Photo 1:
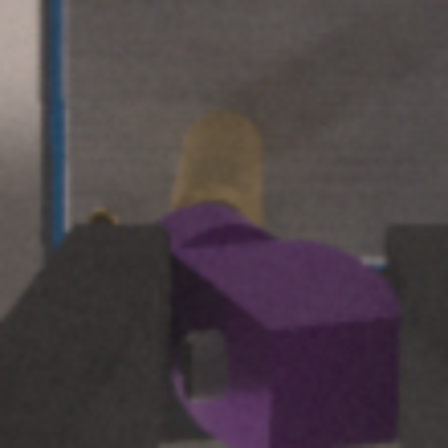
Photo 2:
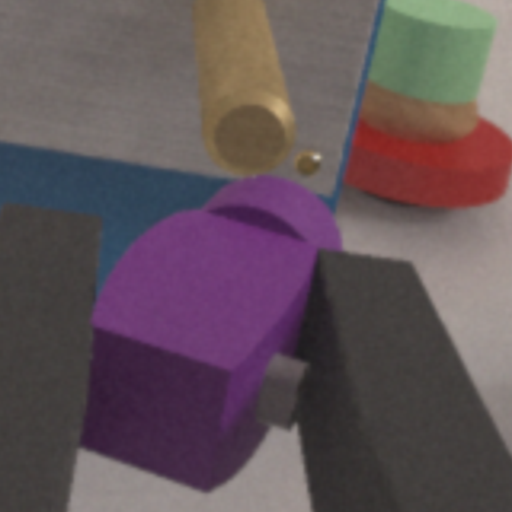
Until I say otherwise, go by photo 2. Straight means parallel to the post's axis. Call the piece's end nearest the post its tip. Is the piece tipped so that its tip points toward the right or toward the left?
Its tip points toward the right.
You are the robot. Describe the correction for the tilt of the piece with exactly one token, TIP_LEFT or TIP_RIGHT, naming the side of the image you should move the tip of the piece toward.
TIP_LEFT
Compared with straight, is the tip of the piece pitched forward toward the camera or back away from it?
The tip is pitched back away from the camera.
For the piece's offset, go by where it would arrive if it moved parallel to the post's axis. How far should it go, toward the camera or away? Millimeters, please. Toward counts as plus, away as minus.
+1.9 mm
